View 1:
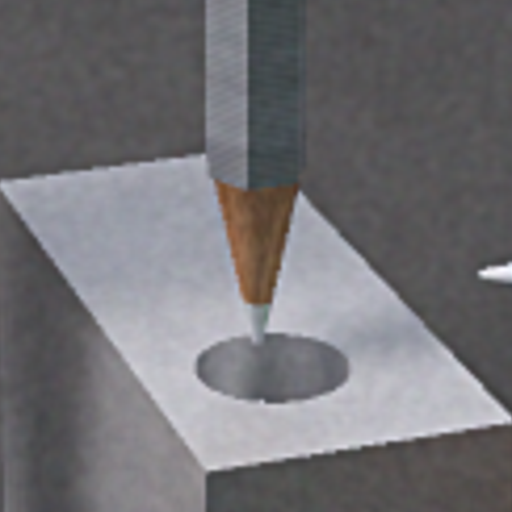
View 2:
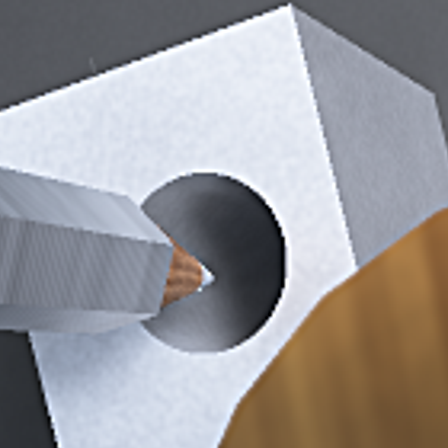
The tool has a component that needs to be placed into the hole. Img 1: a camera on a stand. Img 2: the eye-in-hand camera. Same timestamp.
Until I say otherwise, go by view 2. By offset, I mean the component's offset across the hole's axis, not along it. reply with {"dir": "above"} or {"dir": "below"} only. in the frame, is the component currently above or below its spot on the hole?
{"dir": "below"}

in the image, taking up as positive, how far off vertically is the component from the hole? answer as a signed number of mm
-1.1 mm

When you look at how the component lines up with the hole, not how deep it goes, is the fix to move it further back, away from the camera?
Yes
